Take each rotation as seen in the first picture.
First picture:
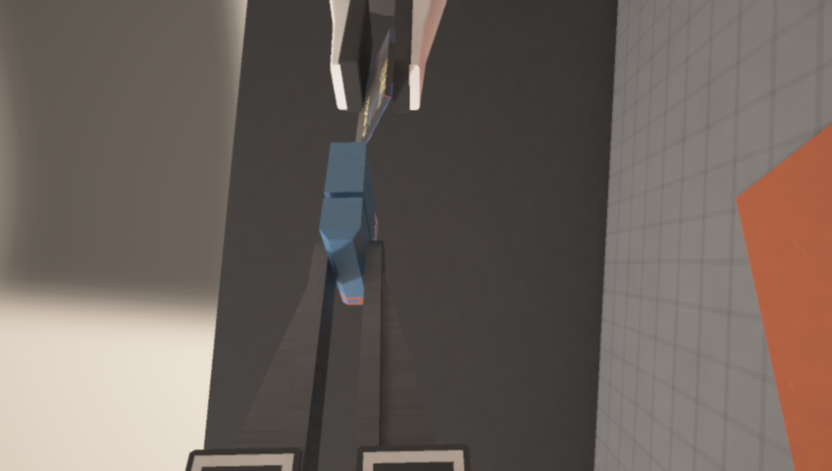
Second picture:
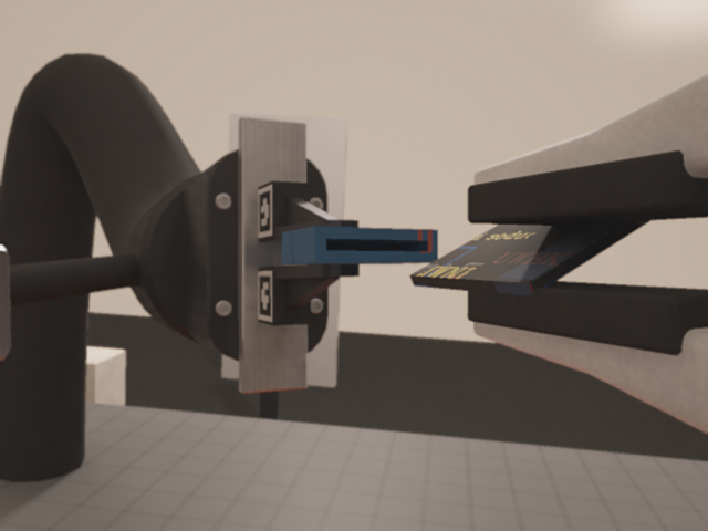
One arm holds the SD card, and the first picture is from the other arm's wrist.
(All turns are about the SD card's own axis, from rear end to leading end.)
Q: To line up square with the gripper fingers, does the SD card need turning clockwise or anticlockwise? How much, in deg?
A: Anticlockwise, 26°
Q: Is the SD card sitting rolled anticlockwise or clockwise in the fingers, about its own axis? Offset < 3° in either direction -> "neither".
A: Clockwise
